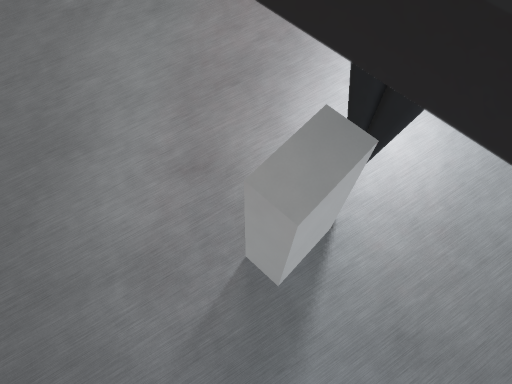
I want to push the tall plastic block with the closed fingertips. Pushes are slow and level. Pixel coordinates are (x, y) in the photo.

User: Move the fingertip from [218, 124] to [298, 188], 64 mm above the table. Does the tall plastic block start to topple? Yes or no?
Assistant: Yes
